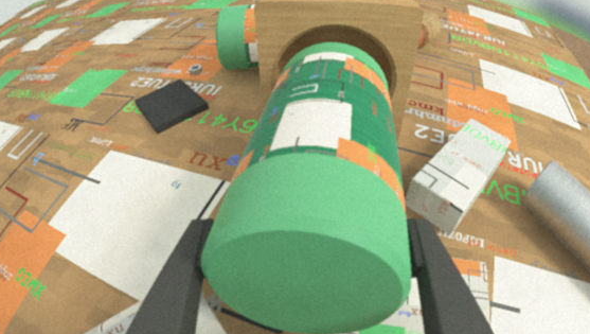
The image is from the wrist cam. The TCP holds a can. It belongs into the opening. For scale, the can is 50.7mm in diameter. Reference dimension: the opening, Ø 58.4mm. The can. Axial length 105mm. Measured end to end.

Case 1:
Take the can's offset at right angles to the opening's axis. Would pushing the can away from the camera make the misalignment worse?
No

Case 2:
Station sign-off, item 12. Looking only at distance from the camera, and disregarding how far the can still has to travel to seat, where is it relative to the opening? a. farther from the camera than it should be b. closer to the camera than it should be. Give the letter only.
b

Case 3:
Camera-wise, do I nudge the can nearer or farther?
farther

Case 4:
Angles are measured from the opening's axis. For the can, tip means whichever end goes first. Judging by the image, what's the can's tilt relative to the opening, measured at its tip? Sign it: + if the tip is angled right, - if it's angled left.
6°

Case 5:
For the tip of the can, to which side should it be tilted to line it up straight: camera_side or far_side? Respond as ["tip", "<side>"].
["tip", "camera_side"]

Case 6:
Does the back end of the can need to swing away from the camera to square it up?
Yes

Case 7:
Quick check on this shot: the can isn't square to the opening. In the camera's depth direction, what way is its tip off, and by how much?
Away from the camera, 6°

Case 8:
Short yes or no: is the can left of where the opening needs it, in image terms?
Yes

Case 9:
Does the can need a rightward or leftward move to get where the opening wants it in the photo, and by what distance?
Rightward, 1 mm

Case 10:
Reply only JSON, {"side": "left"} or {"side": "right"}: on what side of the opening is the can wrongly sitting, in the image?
{"side": "left"}
